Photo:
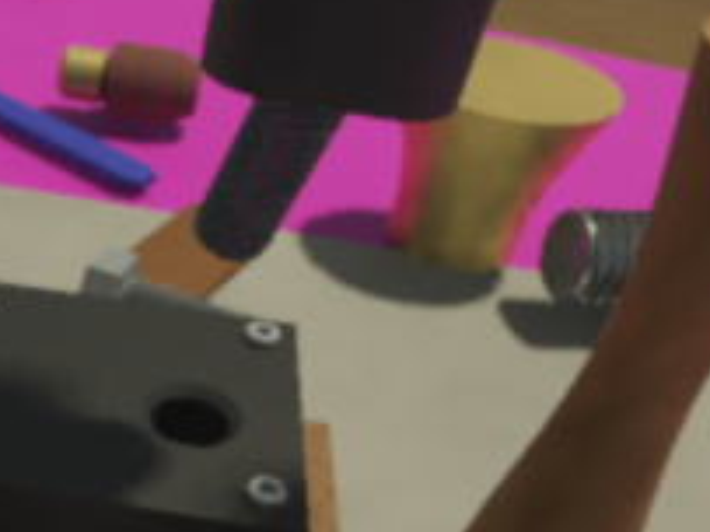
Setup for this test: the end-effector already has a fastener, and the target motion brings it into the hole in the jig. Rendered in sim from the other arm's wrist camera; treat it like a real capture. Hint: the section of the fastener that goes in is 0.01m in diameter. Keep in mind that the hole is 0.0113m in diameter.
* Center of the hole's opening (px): (191, 413)
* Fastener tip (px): (228, 233)
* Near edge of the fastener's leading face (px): (220, 260)
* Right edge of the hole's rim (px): (231, 422)
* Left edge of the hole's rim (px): (151, 404)
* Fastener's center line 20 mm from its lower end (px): (296, 112)
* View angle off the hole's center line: 52°
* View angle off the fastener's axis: 47°
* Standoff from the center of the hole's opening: 29 mm
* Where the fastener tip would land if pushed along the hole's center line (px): (189, 412)
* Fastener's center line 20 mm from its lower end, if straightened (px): (263, 77)
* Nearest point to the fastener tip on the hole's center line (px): (231, 234)
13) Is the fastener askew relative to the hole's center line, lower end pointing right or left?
Left
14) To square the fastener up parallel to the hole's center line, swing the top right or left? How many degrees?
Left, 12°
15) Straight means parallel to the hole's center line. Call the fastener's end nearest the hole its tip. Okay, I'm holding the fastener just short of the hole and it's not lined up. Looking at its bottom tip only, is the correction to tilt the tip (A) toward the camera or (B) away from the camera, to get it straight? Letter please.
A
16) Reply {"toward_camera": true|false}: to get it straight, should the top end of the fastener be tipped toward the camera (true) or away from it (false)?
{"toward_camera": false}
